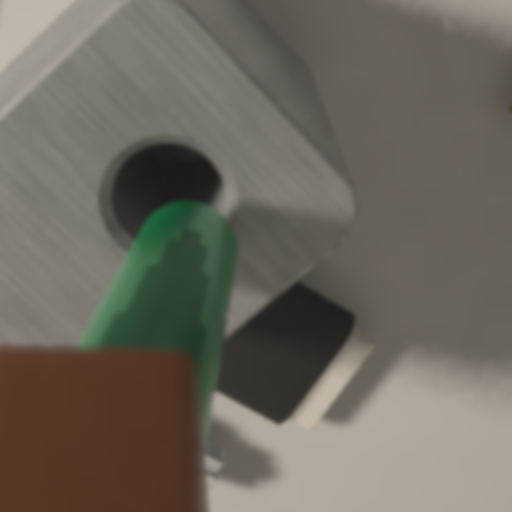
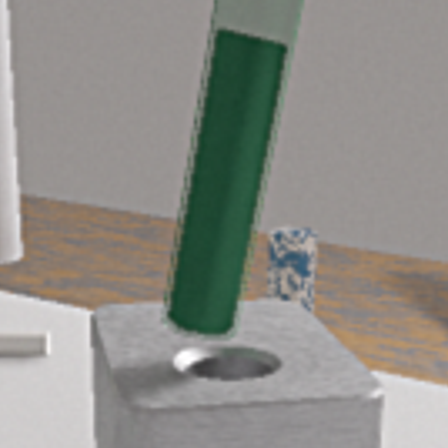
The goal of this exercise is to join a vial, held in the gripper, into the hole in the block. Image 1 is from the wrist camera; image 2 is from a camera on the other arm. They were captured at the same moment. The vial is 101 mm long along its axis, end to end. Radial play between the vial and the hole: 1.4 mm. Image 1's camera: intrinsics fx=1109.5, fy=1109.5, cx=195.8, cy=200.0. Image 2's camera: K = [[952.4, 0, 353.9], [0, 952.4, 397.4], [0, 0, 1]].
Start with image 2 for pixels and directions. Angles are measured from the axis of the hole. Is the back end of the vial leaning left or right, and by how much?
Right, 10°
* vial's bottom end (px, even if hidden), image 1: [188, 248]
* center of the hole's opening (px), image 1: [168, 201]
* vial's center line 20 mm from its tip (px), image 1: [175, 286]
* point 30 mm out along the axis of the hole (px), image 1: [161, 282]
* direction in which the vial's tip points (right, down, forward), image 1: [0.08, -0.21, 0.97]
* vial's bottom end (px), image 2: [198, 328]
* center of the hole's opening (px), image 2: [228, 362]
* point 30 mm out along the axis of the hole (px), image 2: [231, 213]
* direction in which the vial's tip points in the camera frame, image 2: [-0.23, 0.91, 0.34]
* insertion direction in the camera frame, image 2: [-0.06, 0.93, 0.35]
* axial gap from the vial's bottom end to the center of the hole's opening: 7 mm
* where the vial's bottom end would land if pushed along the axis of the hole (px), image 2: [198, 361]
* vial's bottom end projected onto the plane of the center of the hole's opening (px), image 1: [188, 231]
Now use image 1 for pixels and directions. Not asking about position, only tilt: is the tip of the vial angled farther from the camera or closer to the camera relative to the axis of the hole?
farther
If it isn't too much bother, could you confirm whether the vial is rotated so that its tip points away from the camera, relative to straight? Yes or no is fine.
Yes
